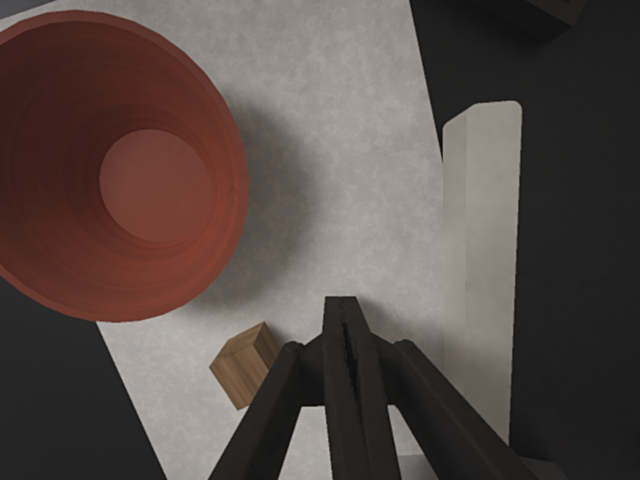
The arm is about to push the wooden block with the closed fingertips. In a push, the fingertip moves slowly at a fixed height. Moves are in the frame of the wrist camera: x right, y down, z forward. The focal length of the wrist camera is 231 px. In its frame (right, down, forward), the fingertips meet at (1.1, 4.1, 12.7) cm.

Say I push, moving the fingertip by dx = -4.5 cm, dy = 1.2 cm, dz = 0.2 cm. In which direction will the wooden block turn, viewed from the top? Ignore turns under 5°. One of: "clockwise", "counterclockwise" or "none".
counterclockwise

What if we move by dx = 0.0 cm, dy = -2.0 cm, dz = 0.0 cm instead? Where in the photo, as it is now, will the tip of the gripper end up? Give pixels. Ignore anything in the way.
(340, 277)

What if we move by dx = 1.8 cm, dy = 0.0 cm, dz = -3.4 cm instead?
(393, 342)

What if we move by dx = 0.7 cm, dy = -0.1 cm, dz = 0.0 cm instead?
(353, 313)
